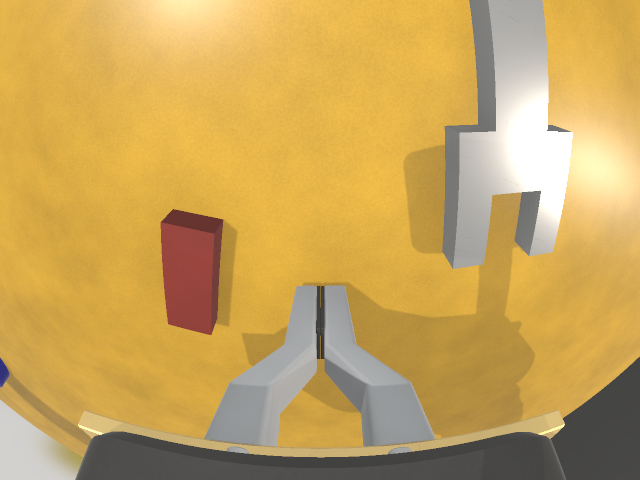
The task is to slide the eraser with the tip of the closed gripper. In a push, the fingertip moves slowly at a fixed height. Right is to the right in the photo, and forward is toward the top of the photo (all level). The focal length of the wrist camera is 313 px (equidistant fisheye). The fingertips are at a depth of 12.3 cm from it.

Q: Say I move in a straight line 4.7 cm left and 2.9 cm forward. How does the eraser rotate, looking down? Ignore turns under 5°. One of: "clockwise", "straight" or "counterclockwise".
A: counterclockwise
